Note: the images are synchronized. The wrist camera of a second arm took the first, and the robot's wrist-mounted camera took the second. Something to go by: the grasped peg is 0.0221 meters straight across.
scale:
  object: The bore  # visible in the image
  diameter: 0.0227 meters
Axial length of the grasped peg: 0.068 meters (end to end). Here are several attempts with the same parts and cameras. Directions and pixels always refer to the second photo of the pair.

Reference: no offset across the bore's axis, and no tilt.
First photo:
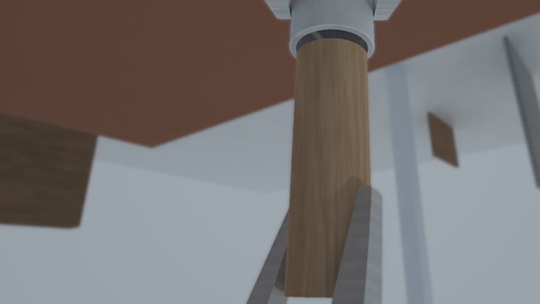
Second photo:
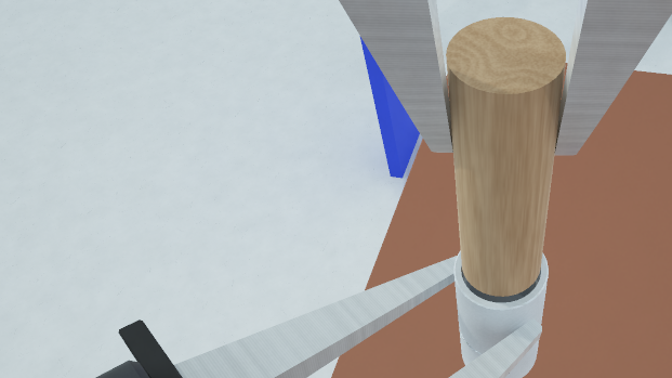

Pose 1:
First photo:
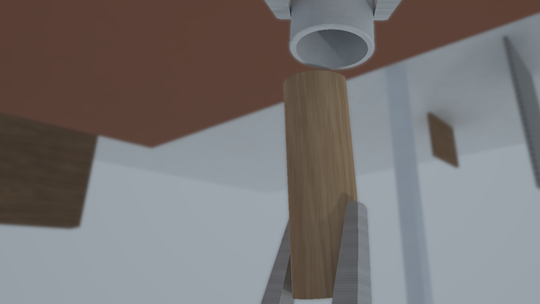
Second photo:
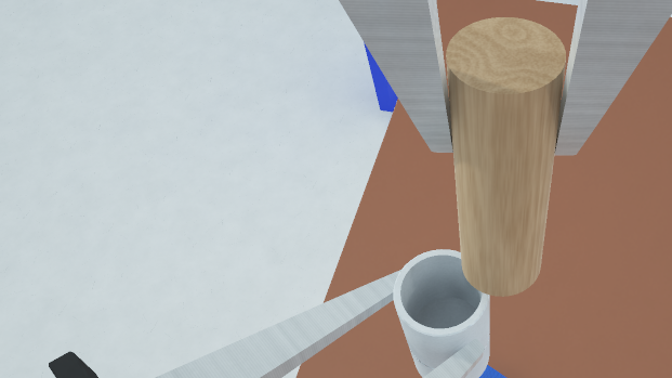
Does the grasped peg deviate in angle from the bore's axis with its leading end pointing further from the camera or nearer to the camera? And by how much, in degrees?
Nearer, 7°
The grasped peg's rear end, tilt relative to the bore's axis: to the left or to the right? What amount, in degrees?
0°
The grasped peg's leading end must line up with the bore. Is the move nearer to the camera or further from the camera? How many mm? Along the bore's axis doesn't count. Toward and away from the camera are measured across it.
Nearer, 6.1 mm
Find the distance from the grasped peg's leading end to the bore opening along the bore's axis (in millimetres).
3.2 mm

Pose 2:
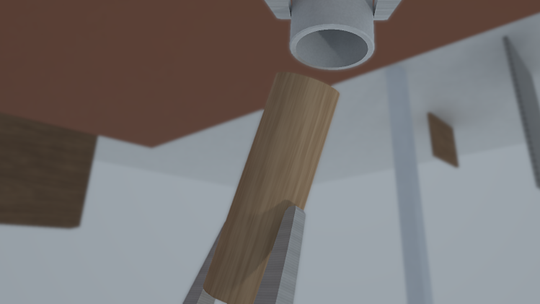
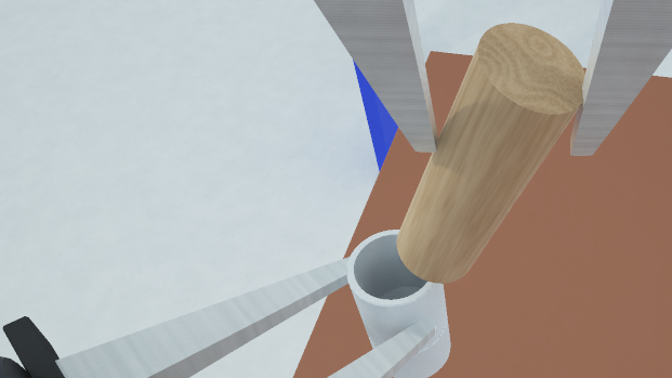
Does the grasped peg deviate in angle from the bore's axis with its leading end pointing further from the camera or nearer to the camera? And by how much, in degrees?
Further, 9°
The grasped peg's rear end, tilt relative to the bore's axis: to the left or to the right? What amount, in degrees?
Right, 19°
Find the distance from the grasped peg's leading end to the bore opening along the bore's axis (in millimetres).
7.3 mm

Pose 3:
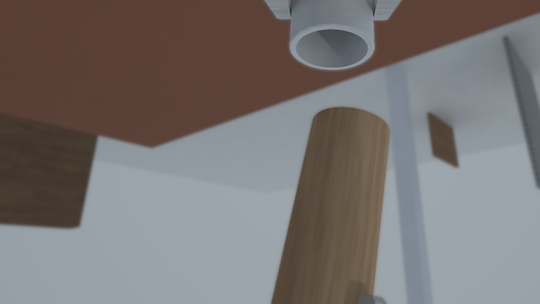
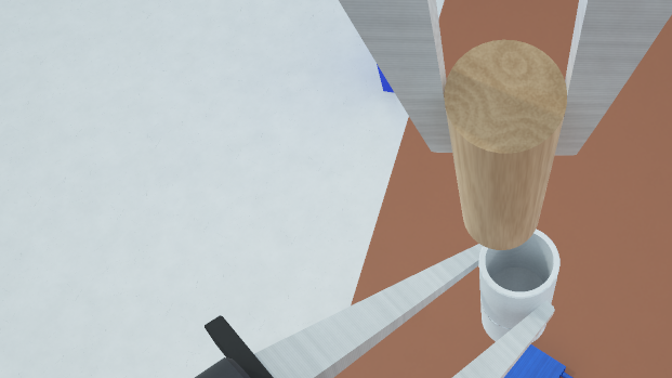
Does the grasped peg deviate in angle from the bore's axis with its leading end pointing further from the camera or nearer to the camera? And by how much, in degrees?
Further, 13°
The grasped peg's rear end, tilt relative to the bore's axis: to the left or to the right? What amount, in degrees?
Right, 1°
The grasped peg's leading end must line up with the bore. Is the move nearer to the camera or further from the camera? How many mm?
Nearer, 1.1 mm
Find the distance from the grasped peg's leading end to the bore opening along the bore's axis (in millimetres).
27.8 mm
